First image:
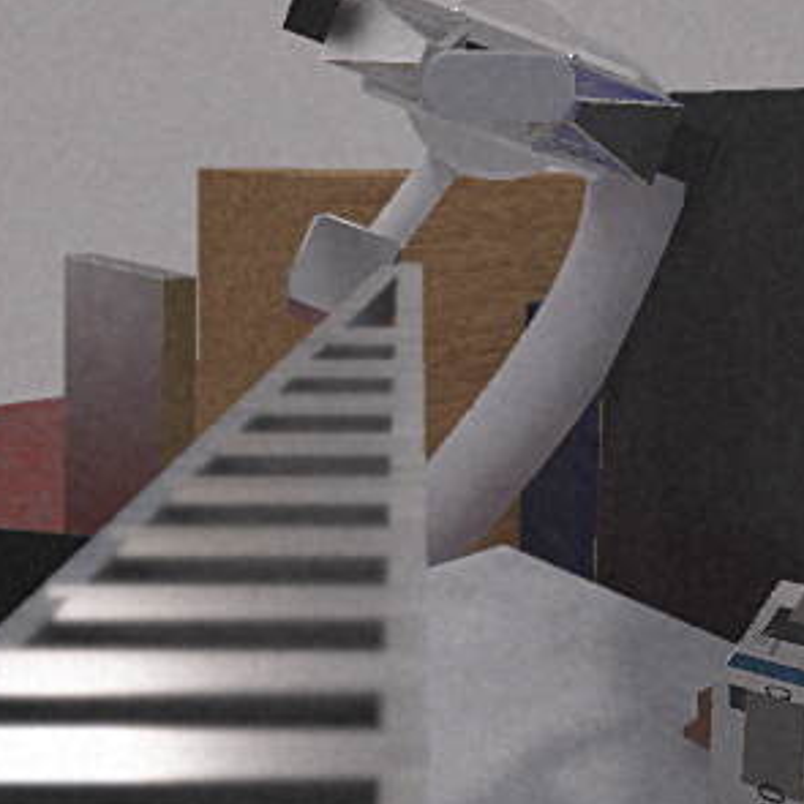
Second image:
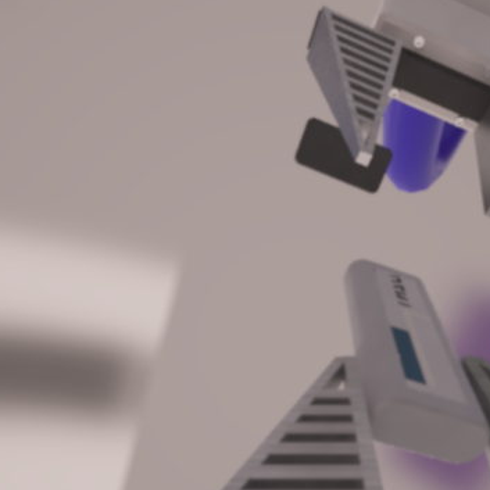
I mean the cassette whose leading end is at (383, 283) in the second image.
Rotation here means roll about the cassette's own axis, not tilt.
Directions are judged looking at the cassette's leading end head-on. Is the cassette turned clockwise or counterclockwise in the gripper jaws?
Counterclockwise
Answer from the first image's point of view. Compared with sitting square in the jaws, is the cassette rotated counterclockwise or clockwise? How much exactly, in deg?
20° counterclockwise
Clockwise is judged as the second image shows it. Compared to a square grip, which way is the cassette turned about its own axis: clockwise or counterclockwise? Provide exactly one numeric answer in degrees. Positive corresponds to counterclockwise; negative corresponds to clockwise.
-20
